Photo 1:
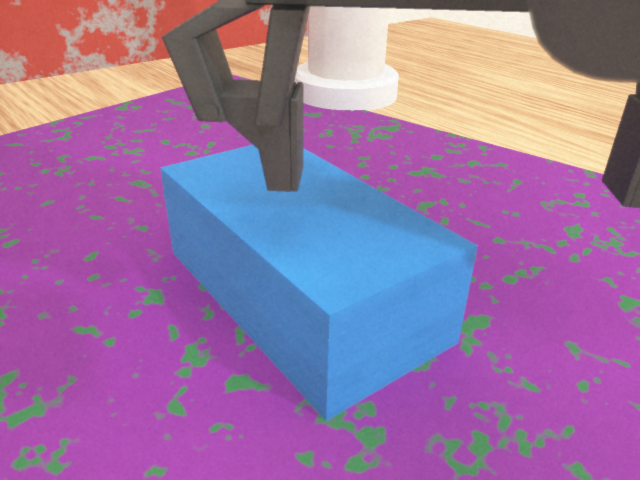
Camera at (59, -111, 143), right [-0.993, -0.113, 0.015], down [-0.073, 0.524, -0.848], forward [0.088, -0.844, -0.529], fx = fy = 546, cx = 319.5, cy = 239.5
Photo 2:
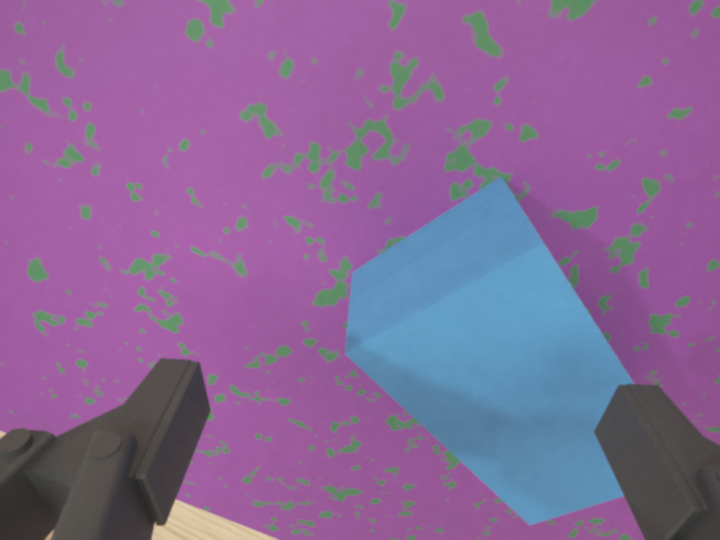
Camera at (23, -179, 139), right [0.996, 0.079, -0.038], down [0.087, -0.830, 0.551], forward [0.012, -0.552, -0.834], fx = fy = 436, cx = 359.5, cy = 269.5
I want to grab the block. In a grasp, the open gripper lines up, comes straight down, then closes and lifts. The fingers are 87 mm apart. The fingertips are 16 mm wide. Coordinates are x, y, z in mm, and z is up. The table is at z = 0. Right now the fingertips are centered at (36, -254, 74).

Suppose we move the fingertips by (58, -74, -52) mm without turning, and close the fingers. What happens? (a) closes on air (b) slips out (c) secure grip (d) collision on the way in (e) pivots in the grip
d
